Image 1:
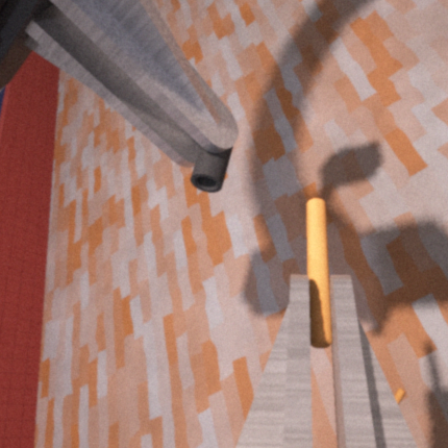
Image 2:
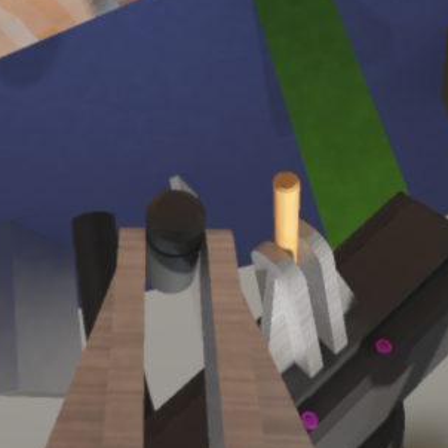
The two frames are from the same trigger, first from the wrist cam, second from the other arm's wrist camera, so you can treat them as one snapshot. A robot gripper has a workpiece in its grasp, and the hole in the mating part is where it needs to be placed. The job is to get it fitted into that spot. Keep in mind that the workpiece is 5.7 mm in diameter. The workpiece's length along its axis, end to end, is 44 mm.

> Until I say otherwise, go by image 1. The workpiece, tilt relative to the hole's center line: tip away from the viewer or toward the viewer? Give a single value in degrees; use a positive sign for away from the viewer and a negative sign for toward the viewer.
10

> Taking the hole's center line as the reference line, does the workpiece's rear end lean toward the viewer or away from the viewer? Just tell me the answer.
Toward

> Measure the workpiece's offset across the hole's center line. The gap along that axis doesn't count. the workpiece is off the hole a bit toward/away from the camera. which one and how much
toward, 6.2 mm

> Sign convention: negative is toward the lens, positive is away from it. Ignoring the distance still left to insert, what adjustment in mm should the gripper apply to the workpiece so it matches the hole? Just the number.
6.2

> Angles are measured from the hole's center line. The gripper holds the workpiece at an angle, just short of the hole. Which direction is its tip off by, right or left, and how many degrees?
Left, 6 degrees

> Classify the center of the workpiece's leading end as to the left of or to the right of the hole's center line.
Right

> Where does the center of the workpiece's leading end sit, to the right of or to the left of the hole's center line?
Right
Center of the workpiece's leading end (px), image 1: x=316, y=203
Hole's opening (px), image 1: x=206, y=183
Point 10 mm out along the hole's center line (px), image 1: x=198, y=210
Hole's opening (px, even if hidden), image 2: x=170, y=269
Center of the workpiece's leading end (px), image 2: x=286, y=180
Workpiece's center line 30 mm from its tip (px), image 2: x=285, y=242
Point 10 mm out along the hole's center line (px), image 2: x=167, y=288
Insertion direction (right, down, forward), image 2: [-0.01, -0.57, -0.82]
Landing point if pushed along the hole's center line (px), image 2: x=288, y=175
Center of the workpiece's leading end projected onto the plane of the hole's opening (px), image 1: x=316, y=197

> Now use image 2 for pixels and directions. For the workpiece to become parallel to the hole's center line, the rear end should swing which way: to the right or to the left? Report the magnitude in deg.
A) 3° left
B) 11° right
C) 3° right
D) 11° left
D

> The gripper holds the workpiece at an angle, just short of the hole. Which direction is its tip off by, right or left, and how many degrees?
Left, 11 degrees
